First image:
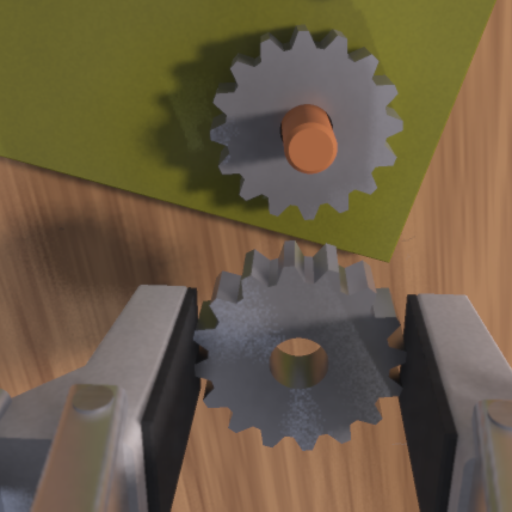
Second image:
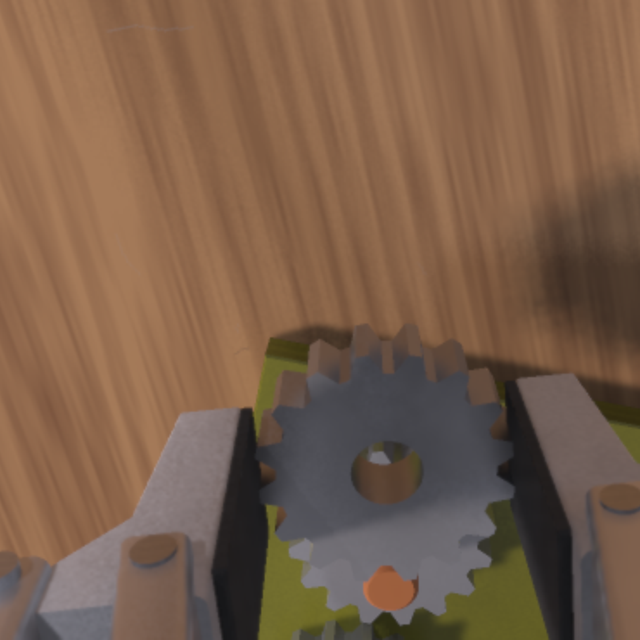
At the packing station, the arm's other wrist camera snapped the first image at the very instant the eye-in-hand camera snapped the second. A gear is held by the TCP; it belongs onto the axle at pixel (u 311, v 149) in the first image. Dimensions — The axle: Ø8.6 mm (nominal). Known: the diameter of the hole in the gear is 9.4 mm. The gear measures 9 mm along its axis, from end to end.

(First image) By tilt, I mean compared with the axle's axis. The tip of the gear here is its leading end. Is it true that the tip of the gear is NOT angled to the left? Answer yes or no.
yes

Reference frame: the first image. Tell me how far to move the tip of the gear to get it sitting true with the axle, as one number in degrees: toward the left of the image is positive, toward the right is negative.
2.6°

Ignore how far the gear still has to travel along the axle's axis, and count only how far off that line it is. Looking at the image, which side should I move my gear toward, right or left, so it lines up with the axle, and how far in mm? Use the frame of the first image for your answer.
Right, 6 mm

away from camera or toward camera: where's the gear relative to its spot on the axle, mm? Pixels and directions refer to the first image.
away from camera, 30 mm

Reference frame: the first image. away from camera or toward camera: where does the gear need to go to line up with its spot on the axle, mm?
toward camera, 30 mm
